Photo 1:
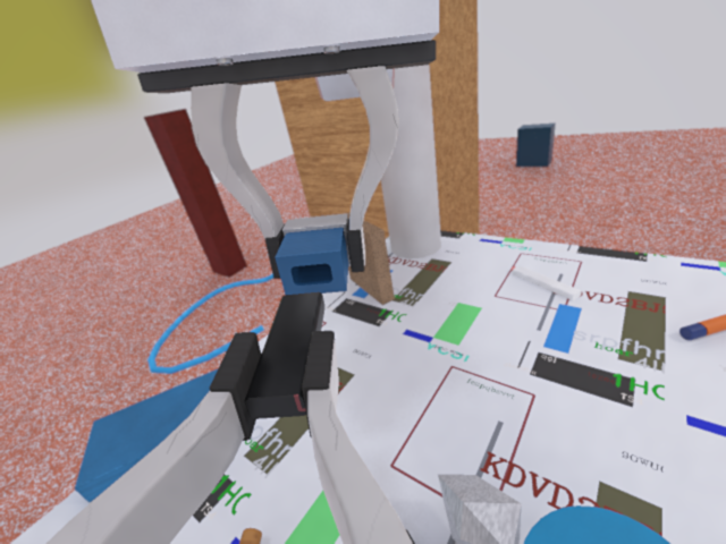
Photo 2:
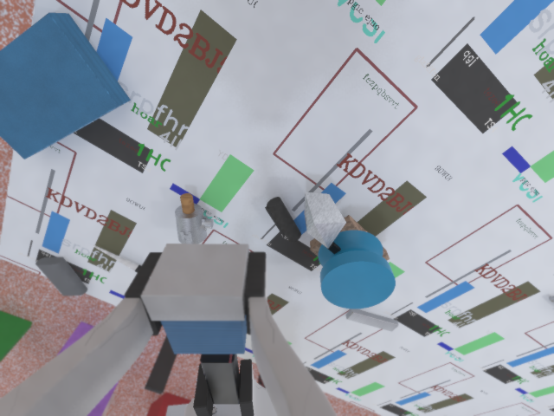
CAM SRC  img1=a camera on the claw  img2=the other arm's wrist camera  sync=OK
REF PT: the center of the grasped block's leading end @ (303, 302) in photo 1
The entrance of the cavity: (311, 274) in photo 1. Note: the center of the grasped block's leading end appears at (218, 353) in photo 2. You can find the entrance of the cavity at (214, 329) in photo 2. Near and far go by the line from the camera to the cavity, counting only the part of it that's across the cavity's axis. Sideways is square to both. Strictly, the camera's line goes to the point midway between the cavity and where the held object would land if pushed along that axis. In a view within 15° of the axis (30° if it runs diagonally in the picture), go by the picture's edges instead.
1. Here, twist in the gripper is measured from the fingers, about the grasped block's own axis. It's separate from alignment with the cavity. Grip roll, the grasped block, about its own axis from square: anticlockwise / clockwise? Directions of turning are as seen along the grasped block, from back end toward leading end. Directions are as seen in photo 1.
anticlockwise

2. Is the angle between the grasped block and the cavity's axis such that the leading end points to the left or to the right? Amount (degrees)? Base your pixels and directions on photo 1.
right, 0.3 degrees

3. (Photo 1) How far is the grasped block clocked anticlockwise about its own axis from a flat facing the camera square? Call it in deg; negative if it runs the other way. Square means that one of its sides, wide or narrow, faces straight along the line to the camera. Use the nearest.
+22.8

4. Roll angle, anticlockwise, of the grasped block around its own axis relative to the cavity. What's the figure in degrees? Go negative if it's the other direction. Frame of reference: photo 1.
0.0
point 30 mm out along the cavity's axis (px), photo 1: (299, 324)
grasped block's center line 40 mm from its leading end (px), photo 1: (278, 397)
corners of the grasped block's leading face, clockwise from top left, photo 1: (280, 294), (322, 291), (325, 309), (285, 312)
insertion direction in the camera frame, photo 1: [0.00, -0.51, 0.86]
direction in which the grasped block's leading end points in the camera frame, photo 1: [0.00, -0.51, 0.86]
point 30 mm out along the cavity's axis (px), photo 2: (222, 367)
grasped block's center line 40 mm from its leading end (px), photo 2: (227, 393)
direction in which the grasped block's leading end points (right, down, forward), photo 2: [0.02, -0.82, -0.57]
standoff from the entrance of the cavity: 17.9 mm
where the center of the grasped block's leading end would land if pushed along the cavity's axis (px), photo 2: (212, 329)
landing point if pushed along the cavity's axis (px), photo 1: (310, 275)
